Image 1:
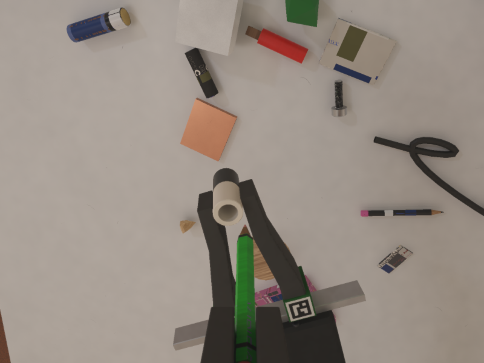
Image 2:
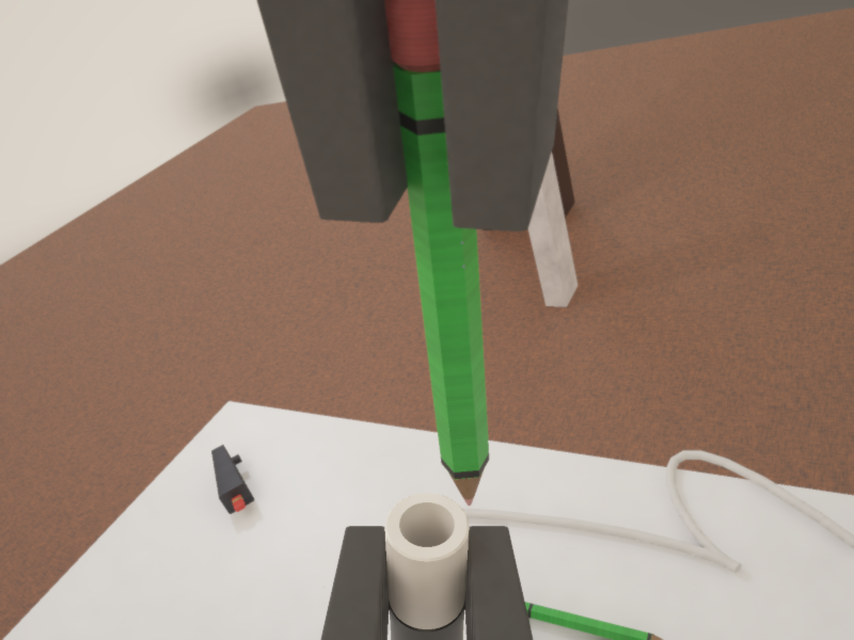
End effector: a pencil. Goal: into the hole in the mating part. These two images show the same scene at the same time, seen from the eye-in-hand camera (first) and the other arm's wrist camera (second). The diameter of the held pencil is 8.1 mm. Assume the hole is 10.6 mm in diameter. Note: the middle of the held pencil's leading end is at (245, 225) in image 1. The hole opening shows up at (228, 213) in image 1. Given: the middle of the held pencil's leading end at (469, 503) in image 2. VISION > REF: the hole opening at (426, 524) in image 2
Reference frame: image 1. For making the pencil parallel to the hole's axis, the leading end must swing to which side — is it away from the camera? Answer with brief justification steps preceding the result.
If it were straight, the pencil would be seen about 32° from end-on
It's seen about 37° from end-on
Its tail end leans 37 - 32 = 5° away from the camera, so its leading end points towards the camera
Answer: Yes
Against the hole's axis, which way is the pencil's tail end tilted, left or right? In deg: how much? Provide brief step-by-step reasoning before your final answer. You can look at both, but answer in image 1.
Leading end at (245, 225)
50 mm back along its center line: (245, 302)
If it were straight, that would be at (254, 293)
The difference has a component of 10.0 px left
At about 2.54 px/mm, that's 10.0 / 2.54 = 3.9 mm
Its tail end leans asin(3.9 / 50) = 4° that way, so its leading end points right
Answer: Left, 4°
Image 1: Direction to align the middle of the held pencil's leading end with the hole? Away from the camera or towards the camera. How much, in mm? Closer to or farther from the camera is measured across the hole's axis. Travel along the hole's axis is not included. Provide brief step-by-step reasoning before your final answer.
Image 1: leading end at (245, 225), hole at (228, 213)
Image 2: leading end at (469, 503), hole at (426, 524)
Let g be the gap along the axis, d the offset away from image 1's camera, and s the offset to the right in image 1
s ≈ 8.1 mm
In image 1 it looks 6.6 mm out along the axis: 0.51 g + 0.86 d - 0.03 s = 6.6
In image 2 it looks 3.4 mm out along the axis: 0.63 g - 0.76 d - 0.16 s = 3.4
Solving: g = 9.9 mm, d = 2.1 mm
Answer: Towards, 2.1 mm
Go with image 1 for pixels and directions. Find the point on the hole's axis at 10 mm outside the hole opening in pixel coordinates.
(228, 223)
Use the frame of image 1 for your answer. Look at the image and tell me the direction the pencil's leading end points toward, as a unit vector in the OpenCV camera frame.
[0.01, -0.51, 0.86]
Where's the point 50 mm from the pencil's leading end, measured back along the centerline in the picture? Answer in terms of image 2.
(448, 273)
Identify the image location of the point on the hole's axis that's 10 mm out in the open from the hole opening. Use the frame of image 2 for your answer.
(426, 488)
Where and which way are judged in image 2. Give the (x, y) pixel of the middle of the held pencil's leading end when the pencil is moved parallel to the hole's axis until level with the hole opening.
(467, 540)
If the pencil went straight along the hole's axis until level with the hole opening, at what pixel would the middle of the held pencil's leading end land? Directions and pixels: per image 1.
(243, 215)
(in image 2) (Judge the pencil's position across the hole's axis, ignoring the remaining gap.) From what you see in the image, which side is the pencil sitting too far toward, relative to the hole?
The right
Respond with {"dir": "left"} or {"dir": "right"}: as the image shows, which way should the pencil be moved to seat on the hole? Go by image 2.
{"dir": "left"}
